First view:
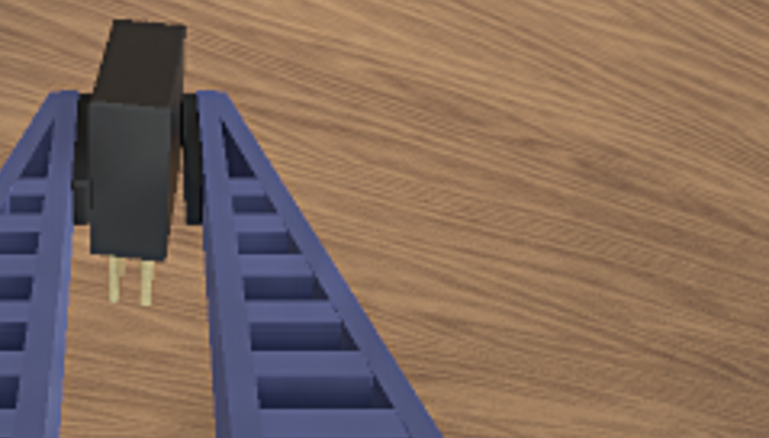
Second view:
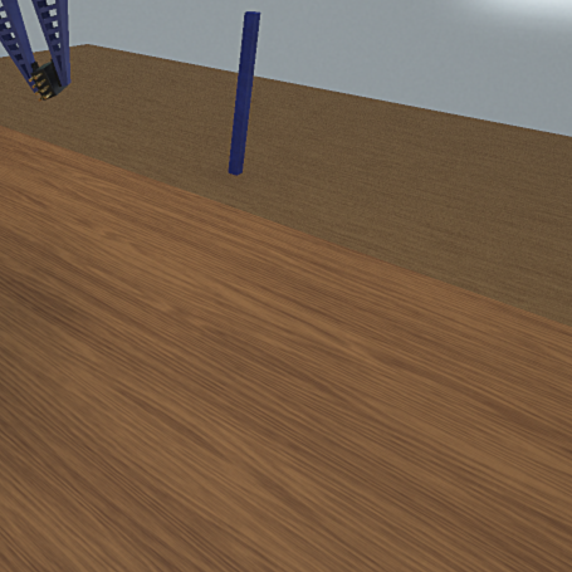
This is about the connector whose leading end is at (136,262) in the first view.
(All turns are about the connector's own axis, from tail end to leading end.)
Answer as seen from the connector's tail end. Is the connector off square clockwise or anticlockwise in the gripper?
clockwise
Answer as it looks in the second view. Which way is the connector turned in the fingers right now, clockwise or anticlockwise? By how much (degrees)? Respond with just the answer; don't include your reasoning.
anticlockwise, 8°
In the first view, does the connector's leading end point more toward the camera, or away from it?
away
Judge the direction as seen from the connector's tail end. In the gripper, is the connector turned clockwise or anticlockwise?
clockwise
